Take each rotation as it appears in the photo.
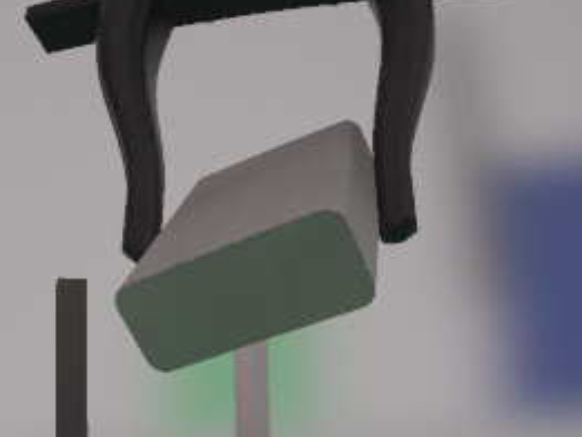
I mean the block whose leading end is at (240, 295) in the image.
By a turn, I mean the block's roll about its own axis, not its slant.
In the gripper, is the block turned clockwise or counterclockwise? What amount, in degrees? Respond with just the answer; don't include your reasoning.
Counterclockwise, 16°
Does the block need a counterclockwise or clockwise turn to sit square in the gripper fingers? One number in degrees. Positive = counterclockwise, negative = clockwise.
-16
